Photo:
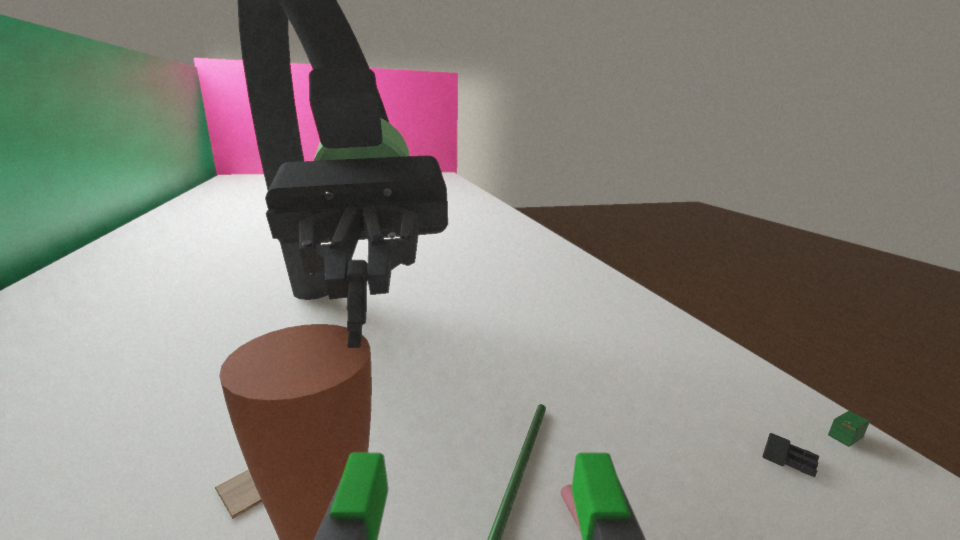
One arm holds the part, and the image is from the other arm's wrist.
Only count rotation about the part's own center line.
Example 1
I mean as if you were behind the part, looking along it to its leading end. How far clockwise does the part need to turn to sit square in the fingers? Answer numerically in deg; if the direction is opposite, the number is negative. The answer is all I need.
7
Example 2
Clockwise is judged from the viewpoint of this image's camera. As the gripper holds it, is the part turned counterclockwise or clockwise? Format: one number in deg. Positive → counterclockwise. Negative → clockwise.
-7
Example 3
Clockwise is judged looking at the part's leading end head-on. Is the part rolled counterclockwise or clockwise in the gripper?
Clockwise
